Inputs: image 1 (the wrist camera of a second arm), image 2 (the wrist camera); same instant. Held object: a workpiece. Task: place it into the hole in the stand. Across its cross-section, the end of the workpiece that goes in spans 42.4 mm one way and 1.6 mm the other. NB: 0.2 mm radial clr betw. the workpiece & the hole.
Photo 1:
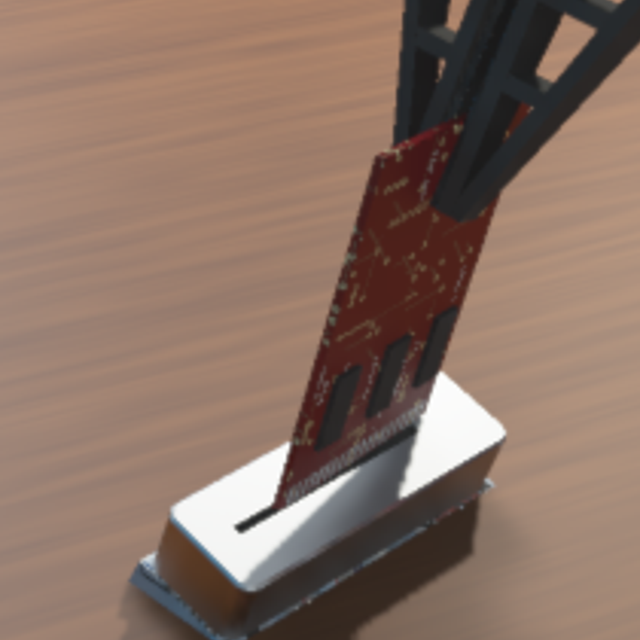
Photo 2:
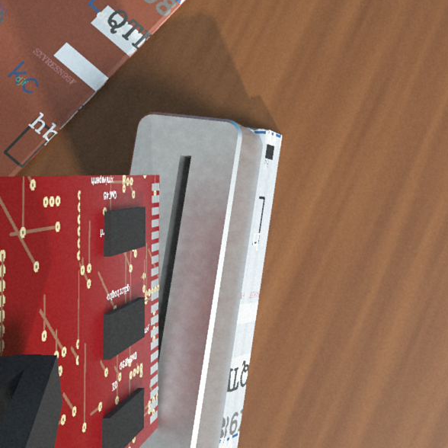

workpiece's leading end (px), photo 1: [351, 458]
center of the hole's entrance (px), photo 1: [329, 477]
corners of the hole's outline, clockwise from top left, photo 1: [231, 526], [411, 423], [420, 431], [240, 535]
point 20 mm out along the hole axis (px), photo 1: [364, 392]
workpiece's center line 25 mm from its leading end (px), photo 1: [392, 332]
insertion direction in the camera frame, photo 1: [-0.24, 0.65, 0.72]
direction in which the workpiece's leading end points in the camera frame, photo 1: [-0.22, 0.77, 0.60]
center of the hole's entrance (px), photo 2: [166, 277]
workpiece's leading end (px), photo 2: [154, 300]
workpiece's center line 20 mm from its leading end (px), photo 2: [108, 325]
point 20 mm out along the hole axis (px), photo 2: [108, 280]
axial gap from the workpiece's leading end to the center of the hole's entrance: 2.7 mm
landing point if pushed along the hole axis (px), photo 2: [161, 299]
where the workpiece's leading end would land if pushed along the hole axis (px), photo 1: [347, 469]
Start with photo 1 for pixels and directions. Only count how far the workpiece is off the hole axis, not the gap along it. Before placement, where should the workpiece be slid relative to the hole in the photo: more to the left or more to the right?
It should be slid more to the left.
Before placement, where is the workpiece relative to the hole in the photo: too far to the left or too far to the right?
It's too far to the right.
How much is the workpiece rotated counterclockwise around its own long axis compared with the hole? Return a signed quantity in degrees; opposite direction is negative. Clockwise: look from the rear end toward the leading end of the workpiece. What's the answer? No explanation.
+7
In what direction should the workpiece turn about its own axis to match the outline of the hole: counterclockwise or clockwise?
clockwise
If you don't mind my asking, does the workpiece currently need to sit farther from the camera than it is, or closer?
closer
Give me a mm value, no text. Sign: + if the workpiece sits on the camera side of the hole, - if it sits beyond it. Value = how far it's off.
-3.3
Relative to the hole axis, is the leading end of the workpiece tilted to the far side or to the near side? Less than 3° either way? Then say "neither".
near side
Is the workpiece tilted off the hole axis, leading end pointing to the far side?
no
